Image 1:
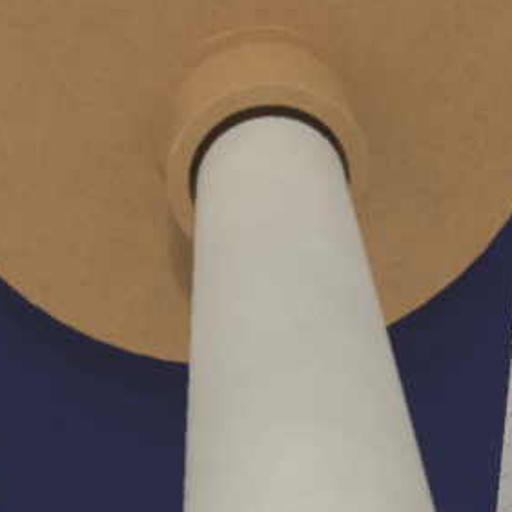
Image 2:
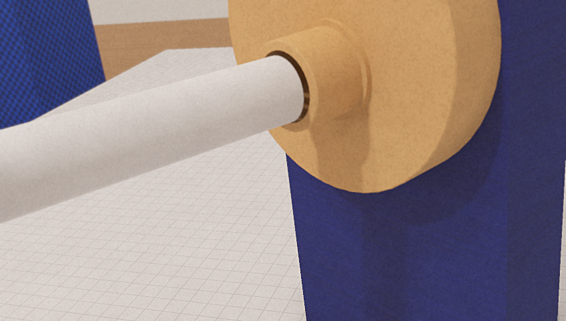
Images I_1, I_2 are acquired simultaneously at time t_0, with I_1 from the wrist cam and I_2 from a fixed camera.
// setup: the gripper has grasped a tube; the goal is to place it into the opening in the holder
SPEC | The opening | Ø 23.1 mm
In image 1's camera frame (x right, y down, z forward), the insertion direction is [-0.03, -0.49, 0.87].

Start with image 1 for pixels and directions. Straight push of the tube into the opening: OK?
Yes. It's lined up and straight, so slide it straight in.
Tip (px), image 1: (270, 188)
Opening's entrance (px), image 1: (269, 182)
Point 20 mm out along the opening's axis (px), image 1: (279, 243)
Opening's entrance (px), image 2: (284, 87)
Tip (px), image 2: (281, 89)
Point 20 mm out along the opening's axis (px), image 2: (232, 105)
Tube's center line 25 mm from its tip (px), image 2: (213, 110)
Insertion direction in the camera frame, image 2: [0.76, -0.34, 0.56]
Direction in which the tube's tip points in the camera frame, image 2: [0.78, -0.30, 0.55]
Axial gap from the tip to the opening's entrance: 1.4 mm
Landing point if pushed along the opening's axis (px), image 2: (284, 88)
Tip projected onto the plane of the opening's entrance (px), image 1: (270, 184)
